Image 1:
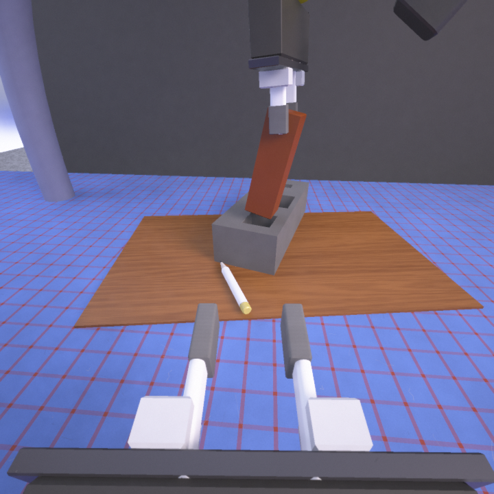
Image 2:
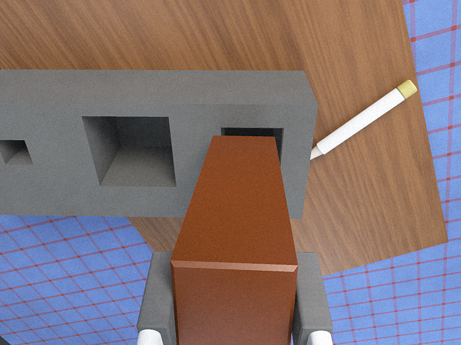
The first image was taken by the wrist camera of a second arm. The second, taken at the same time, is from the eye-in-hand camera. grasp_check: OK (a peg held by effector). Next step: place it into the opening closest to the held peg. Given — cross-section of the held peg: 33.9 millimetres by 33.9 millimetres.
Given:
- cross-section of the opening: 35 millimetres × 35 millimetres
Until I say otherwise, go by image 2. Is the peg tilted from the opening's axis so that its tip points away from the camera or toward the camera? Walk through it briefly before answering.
Tip at x=243, y=163
50 mm back along its center line: x=240, y=205
If it were straight, that would be at x=243, y=223
The difference has a component of 16.8 px toward the camera
At about 1.68 px/mm, that's 16.8 / 1.68 = 10.0 mm
Its rear end leans asin(10.0 / 50) = 12° that way, so its tip points away from the camera
Final answer: Away
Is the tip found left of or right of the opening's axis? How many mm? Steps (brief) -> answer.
Tip at x=243, y=163, opening at x=250, y=154
Gap along the axis ≈ 10.0 mm
Pushed straight in, it lands at x=243, y=154
Its miss has a component of 7.6 px left
Scale that way ≈ 1.69 px/mm
Offset = 7.6 / 1.69 = 4.5 mm
Final answer: Left, 4.5 mm
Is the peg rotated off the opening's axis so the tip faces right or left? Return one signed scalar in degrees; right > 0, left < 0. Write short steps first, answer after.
Tip at x=243, y=163
50 mm back along its center line: x=240, y=205
If it were straight, that would be at x=243, y=223
The difference has a component of 2.7 px left
At about 2.22 px/mm, that's 2.7 / 2.22 = 1.2 mm
Its rear end leans asin(1.2 / 50) = 1° that way, so its tip points right
Final answer: 1
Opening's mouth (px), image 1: x=260, y=219
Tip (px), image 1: x=261, y=210
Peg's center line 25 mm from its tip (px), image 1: x=266, y=192
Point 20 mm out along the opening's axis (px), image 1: x=260, y=204
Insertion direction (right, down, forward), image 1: [-0.01, 0.85, 0.52]
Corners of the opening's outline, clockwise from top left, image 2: x=220, y=128, x=282, y=128, x=278, y=179, x=221, y=178
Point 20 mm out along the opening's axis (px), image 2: x=251, y=174
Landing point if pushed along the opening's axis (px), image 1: x=261, y=217
